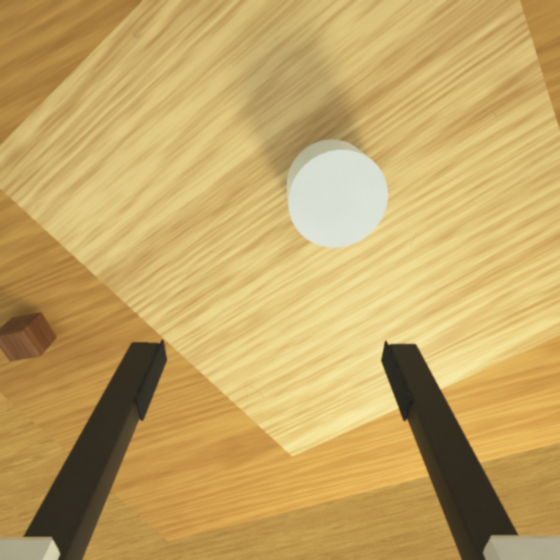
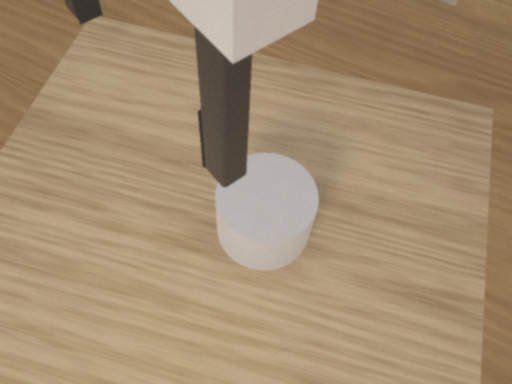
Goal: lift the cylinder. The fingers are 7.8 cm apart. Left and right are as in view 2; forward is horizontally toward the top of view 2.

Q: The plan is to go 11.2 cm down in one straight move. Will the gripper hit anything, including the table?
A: Yes
